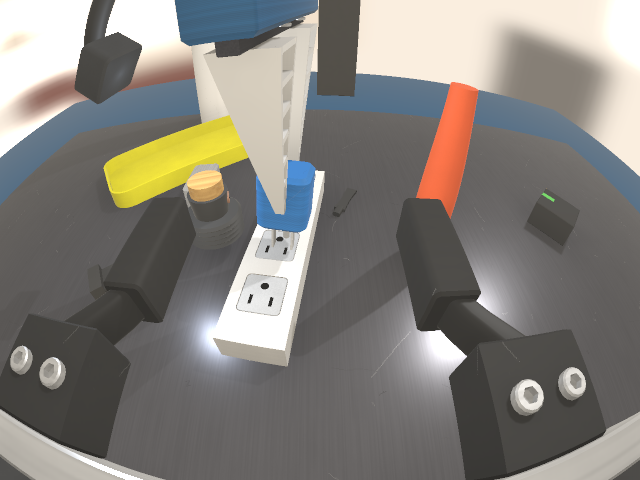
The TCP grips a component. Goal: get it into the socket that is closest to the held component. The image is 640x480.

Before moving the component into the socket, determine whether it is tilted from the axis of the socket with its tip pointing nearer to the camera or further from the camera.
nearer
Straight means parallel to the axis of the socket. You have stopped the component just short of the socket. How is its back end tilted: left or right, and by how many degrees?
Right, 5.0°
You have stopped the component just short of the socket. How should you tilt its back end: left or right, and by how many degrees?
Left, 5.0°
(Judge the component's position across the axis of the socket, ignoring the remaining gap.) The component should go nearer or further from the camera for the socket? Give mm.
Further, 1.7 mm.
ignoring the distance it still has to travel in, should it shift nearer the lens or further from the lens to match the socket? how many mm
further from the lens, 1.7 mm
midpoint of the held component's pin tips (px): (284, 241)
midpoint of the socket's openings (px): (278, 244)
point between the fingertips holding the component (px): (287, 191)
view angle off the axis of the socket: 46.5°
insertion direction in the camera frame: [-0.02, 0.73, 0.68]
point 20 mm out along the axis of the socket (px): (275, 222)
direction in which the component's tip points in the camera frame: [-0.09, 0.81, 0.58]
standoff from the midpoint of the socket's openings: 3.9 mm
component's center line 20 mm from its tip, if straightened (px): (282, 218)
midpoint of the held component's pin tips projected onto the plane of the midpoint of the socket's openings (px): (284, 245)
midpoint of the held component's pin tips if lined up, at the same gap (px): (277, 240)
